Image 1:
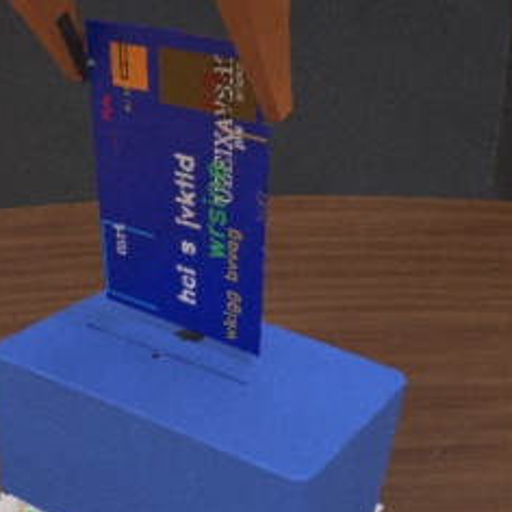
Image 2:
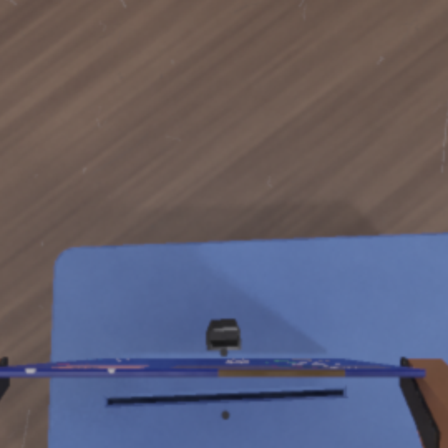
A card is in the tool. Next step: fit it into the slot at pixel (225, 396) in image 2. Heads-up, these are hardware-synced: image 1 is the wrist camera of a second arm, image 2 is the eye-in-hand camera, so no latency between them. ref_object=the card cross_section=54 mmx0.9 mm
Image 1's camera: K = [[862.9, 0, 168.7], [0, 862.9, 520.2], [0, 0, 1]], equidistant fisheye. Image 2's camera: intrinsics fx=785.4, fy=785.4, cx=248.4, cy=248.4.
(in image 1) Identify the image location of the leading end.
(179, 325)

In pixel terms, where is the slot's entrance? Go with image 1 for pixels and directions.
(164, 351)

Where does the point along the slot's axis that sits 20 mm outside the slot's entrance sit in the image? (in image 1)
(168, 286)

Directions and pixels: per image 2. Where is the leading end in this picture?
(221, 360)

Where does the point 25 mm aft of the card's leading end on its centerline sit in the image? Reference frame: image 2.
(217, 362)

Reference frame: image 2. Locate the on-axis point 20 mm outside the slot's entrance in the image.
(221, 387)

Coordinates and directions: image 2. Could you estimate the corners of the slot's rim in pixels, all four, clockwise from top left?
(109, 397), (340, 388), (340, 395), (109, 404)

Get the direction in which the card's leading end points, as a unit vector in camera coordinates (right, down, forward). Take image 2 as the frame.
[0.00, 0.12, 0.99]

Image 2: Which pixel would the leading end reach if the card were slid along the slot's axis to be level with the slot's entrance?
(222, 363)

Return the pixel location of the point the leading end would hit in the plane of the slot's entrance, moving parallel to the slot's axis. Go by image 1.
(178, 341)

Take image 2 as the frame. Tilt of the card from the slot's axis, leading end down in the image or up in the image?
Up

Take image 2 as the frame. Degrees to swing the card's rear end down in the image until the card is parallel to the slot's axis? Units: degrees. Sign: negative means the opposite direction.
-9.0

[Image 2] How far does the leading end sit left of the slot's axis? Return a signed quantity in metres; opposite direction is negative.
0.0006

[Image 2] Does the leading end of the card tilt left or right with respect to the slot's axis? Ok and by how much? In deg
Left, 0.7 deg

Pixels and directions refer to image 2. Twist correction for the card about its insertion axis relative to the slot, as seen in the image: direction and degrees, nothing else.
counterclockwise 2.2°

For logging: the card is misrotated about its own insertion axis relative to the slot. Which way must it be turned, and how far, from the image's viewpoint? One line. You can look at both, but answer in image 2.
counterclockwise 2.2 degrees

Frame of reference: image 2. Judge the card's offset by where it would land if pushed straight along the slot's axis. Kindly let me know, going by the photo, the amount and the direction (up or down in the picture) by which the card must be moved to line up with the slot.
Down, 7.6 mm

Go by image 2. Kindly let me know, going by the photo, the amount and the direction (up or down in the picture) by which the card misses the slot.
Up, 7.6 mm

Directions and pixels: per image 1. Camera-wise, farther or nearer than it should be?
Farther
